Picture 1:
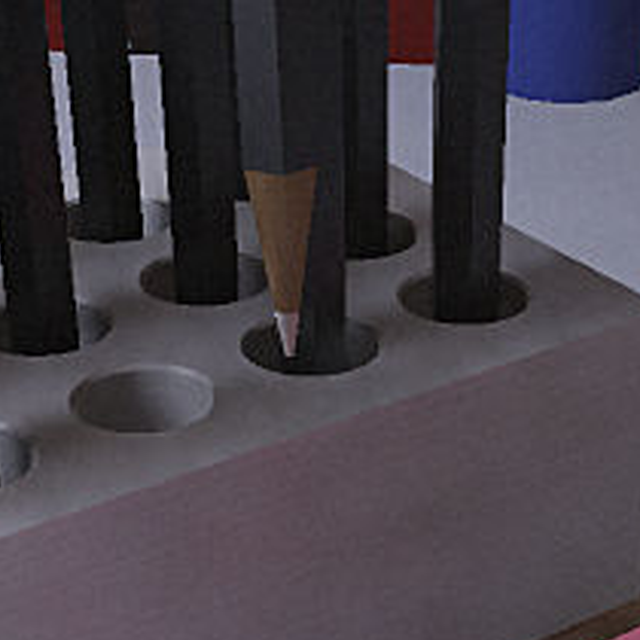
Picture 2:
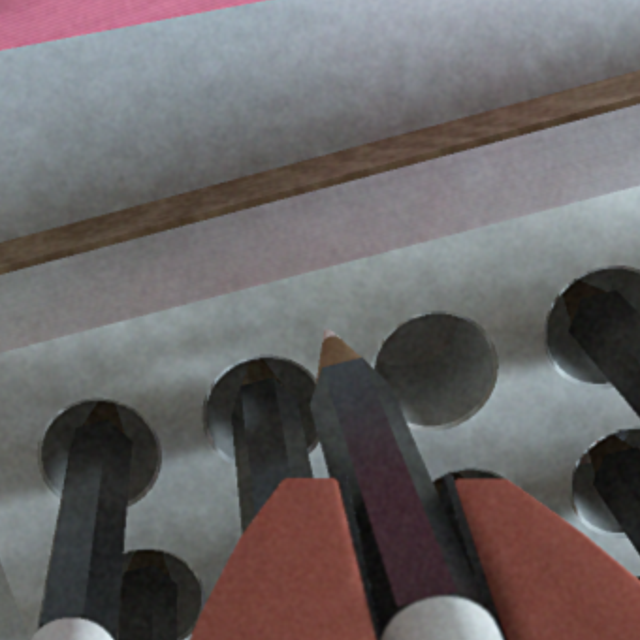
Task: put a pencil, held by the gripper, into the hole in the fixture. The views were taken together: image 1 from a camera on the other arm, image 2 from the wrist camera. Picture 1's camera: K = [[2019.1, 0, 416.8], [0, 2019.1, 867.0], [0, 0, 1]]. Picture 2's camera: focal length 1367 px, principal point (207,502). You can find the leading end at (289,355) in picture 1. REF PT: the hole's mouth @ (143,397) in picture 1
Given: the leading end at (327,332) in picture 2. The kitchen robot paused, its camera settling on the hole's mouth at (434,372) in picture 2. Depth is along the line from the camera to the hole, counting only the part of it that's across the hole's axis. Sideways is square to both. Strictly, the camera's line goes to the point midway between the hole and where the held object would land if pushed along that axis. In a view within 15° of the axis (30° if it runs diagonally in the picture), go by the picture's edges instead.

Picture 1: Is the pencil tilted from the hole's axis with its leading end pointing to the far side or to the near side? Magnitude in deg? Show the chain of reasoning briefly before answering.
Leading end at (289,355)
30 mm back along its center line: (276,92)
If it were straight, that would be at (280,92)
The difference has a component of 0.1 px to the near side
At about 3.37 px/mm, that's 0.1 / 3.37 = 0.0 mm
Its back end leans asin(0.0 / 30) = 0° that way
Answer: 0 deg
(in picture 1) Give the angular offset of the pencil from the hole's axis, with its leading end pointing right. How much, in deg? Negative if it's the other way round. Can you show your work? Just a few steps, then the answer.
Leading end at (289,355)
30 mm back along its center line: (276,92)
If it were straight, that would be at (280,92)
The difference has a component of 4.1 px left
At about 9.45 px/mm, that's 4.1 / 9.45 = 0.4 mm
Its back end leans asin(0.4 / 30) = 1° that way, so its leading end points right
Answer: +1
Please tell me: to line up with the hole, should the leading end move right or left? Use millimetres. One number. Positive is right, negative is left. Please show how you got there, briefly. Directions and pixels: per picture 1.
Leading end at (289,355), hole at (143,397)
Gap along the axis ≈ 6.2 mm
Pushed straight in, it lands at (291,404)
Its miss has a component of 146.8 px right
Scale that way ≈ 8.53 px/mm
Offset = 146.8 / 8.53 = 17.2 mm
Answer: -17.2
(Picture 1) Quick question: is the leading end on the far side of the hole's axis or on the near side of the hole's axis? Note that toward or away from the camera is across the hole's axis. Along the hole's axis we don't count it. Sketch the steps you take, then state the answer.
Picture 1: leading end at (289,355), hole at (143,397)
Picture 2: leading end at (327,332), hole at (434,372)
Let g be the gap along the axis, d the offset away from picture 1's camera, and s the offset to the right in picture 1
s ≈ 17.2 mm
In picture 1 it looks 3.8 mm out along the axis: 0.89 g + 0.45 d - 0.02 s = 3.8
In picture 2 it looks -10.0 mm across the axis (right is positive): -0.7 d - 0.71 s = -10.0
Solving: g = 6.3 mm, d = -3.2 mm
Answer: Near side
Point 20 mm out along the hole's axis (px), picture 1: (129,233)
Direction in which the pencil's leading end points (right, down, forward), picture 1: [0.00, 0.76, 0.65]
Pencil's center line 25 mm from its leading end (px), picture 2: (352,401)
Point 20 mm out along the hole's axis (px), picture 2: (461,426)
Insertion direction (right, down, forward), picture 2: [-0.02, -0.43, 0.90]
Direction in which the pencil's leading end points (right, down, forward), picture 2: [-0.03, -0.43, 0.90]
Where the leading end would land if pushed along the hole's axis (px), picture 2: (323,317)
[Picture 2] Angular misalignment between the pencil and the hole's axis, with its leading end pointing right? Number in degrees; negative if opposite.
-1
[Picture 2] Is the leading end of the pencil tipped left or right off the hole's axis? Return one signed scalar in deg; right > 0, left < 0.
-1
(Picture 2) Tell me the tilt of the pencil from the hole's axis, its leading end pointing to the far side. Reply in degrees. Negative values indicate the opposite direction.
0
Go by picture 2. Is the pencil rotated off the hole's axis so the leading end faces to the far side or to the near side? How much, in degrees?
0 deg
